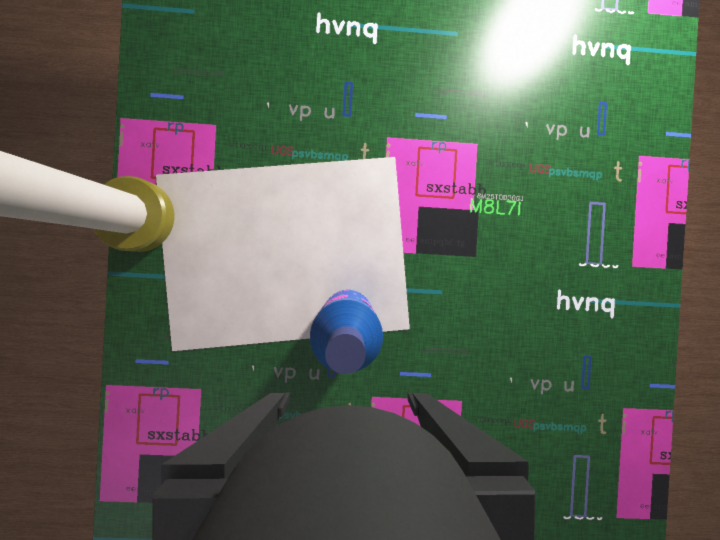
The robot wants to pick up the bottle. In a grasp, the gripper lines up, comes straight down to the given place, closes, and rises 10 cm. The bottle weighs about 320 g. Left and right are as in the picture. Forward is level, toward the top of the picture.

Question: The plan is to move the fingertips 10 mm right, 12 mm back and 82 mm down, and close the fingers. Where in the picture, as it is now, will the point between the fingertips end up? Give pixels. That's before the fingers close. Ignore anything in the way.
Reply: (362, 365)

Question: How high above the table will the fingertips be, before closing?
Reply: 155 mm

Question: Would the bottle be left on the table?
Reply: Yes.
